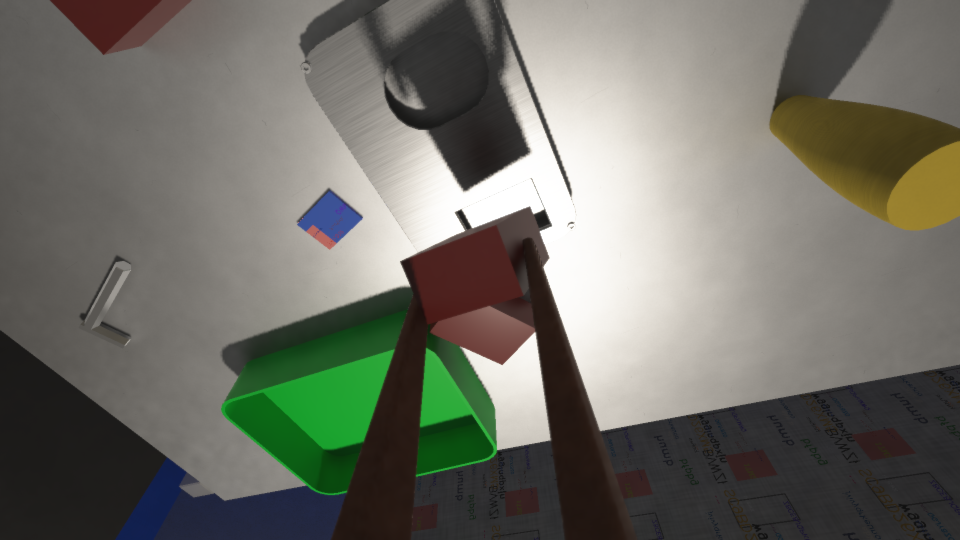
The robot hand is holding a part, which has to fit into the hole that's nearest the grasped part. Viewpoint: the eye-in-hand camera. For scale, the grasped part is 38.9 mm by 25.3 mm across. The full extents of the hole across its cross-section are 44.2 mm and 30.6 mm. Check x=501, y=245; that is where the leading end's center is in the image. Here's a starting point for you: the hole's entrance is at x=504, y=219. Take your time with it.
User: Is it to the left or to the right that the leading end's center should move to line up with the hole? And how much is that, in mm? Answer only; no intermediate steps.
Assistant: right, 3 mm

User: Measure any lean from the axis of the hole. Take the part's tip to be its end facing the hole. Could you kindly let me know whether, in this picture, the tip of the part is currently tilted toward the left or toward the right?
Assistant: The tip is tilted toward the right.

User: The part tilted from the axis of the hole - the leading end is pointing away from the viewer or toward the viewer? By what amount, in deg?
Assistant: away, 22°

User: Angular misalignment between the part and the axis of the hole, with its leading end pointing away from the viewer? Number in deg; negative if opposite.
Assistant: 22

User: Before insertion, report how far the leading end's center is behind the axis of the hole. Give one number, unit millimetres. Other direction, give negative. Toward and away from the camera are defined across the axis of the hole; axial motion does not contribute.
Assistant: -9

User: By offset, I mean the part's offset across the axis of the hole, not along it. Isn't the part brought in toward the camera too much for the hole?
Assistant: Yes
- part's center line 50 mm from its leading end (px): x=465, y=273
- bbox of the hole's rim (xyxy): [456, 179, 551, 254]
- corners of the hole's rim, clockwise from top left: x=456, y=212, x=530, y=179, x=551, y=225, x=480, y=254
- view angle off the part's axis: 19°
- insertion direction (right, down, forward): [0.00, -0.58, 0.81]
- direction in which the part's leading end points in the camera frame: [0.31, -0.26, 0.91]
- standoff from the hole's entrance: 42 mm
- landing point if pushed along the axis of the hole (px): x=497, y=205
